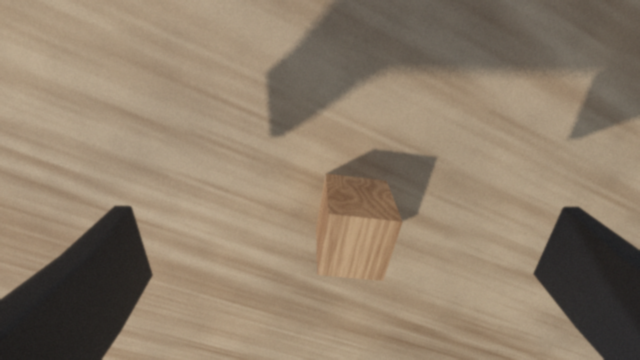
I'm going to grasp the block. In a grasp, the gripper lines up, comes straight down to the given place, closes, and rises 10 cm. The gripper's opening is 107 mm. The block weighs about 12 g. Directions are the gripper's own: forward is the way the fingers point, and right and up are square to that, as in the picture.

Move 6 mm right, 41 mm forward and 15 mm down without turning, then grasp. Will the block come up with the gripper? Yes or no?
Yes

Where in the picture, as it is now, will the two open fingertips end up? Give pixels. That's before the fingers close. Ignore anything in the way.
(214, 204) and (485, 204)
